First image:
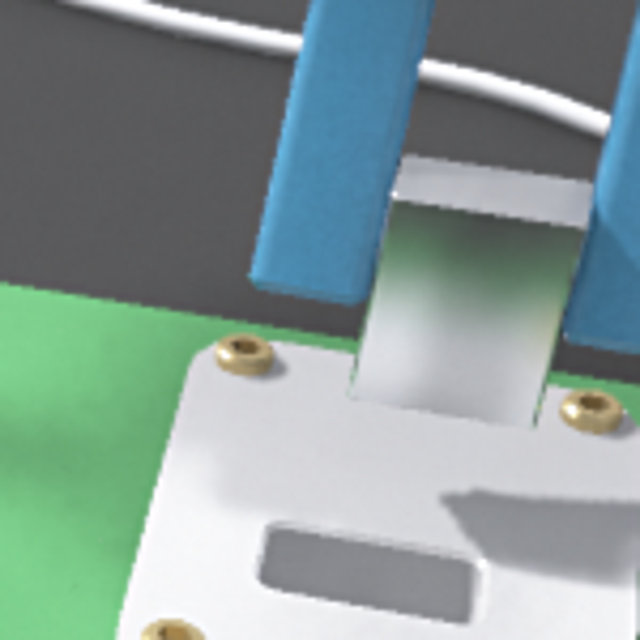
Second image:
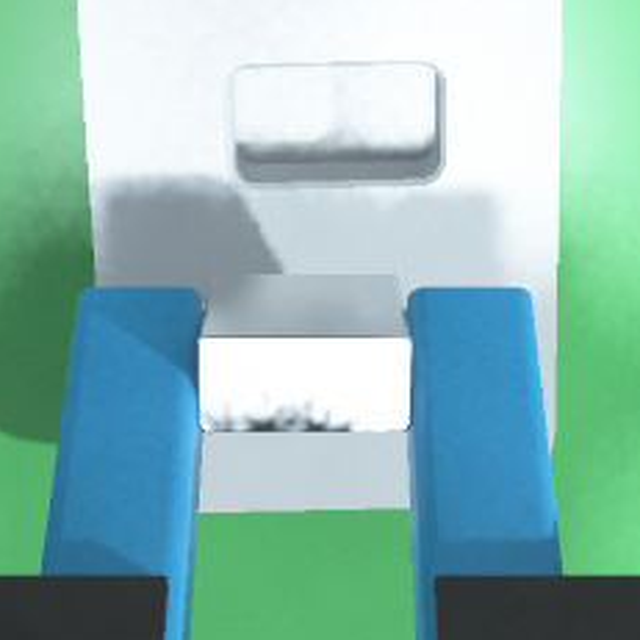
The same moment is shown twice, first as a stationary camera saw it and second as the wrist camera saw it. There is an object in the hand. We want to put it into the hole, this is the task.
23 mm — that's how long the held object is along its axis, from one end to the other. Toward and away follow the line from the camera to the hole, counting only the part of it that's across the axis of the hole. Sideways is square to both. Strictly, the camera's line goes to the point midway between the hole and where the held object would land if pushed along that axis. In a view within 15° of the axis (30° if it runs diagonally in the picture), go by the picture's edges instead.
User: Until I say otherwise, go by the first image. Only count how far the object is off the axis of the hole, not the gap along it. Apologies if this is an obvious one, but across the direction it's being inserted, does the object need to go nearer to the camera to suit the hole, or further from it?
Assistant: nearer

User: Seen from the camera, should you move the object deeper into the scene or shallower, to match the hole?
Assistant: Shallower

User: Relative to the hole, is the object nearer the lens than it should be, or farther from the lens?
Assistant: Farther

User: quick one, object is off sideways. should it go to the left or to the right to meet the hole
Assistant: to the left

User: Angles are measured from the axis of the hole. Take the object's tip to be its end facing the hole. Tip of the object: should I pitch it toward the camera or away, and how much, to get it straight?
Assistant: Toward, 2°
